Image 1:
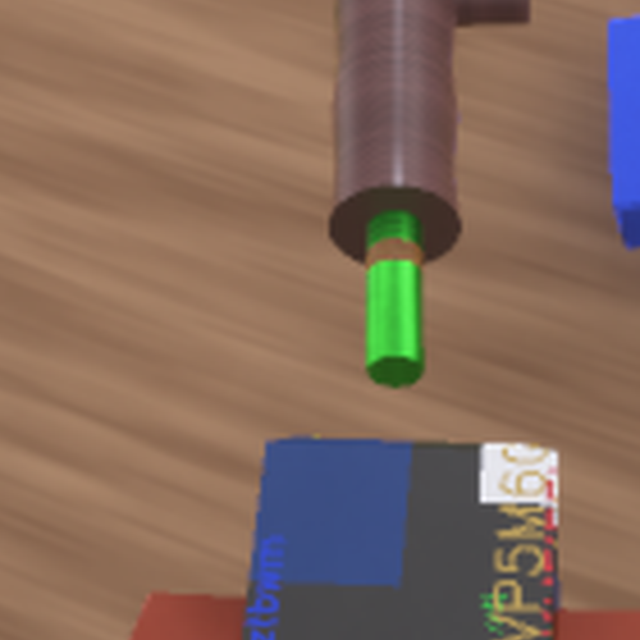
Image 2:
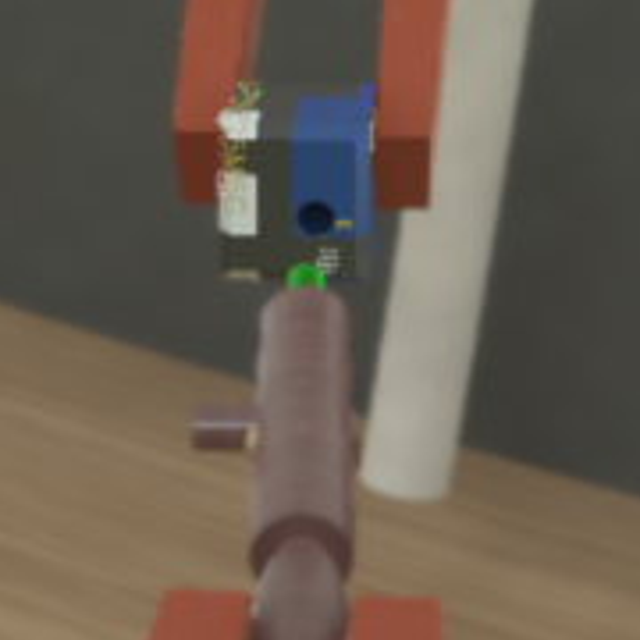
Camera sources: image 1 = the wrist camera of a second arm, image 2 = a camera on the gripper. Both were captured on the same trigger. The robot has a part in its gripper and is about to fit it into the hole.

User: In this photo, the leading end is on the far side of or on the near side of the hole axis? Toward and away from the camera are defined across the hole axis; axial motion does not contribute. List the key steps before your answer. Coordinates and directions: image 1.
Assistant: Image 1: leading end at (395, 371), hole at (379, 525)
Image 2: leading end at (306, 279), hole at (315, 219)
Let g be the gap along the axis, d the offset away from image 1's camera, and s the offset to the right in image 1
s ≈ 0.1 mm
In image 1 it looks 10.2 mm out along the axis: 0.85 g - 0.53 d = 10.2
In image 2 it looks 6.5 mm out along the axis: 0.38 g + 0.88 d + 0.29 s = 6.5
Solving: g = 13.1 mm, d = 1.7 mm
Answer: Far side
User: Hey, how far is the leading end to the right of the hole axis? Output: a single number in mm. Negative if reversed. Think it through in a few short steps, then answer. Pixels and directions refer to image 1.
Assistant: Leading end at (395, 371), hole at (379, 525)
Gap along the axis ≈ 13.1 mm
Pushed straight in, it lands at (380, 540)
Its miss has a component of 2.0 px right
Scale that way ≈ 16.08 px/mm
Offset = 2.0 / 16.08 = 0.1 mm
Answer: +0.1
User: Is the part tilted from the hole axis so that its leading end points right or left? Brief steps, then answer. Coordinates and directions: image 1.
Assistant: Leading end at (395, 371)
30 mm back along its center line: (394, 39)
If it were straight, that would be at (427, 40)
The difference has a component of 32.2 px left
At about 13.59 px/mm, that's 32.2 / 13.59 = 2.4 mm
Its back end leans asin(2.4 / 30) = 5° that way, so its leading end points right
Answer: Right
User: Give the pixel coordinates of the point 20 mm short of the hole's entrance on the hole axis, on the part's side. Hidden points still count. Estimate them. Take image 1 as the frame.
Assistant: (402, 272)
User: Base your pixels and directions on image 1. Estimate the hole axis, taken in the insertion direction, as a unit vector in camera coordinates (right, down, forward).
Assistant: [0.00, 0.71, -0.71]
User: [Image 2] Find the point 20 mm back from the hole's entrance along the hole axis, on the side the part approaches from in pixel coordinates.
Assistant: (299, 290)
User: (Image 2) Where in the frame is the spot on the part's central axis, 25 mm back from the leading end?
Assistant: (304, 382)
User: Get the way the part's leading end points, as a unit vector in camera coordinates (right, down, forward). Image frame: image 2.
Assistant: [-0.09, -0.31, 0.95]
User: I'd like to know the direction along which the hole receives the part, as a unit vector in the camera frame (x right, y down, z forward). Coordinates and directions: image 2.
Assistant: [-0.01, -0.31, 0.95]
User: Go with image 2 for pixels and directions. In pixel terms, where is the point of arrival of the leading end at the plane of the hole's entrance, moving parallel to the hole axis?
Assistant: (316, 233)
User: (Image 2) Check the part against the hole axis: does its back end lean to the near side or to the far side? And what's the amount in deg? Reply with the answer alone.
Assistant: 1 degree to the near side
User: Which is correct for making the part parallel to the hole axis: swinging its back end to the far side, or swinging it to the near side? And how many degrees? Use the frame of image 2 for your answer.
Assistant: 1 degree to the far side
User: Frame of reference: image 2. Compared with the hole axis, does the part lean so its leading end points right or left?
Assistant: Left
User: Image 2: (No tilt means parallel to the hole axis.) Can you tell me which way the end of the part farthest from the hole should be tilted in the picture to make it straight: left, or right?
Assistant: Left
